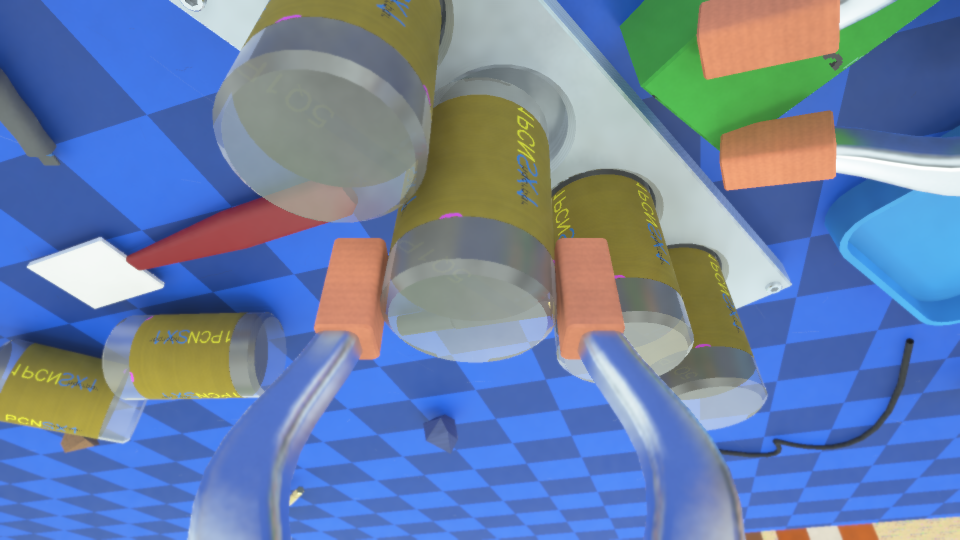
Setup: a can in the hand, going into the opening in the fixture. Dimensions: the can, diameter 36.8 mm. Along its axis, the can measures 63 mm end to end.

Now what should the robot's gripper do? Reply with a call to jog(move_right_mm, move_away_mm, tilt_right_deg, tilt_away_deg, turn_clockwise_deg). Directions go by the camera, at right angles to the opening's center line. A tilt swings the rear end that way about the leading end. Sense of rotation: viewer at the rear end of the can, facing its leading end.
jog(5.3, 2.7, 3, -1, 0)
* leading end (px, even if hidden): [481, 132]
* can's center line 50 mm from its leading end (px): [471, 272]
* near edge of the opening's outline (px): [500, 71]
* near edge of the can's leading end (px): [479, 80]
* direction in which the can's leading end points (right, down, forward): [0.05, -0.78, 0.62]
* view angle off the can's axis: 37.0 degrees
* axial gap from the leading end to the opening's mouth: 3 mm
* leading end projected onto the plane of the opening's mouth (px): [481, 126]
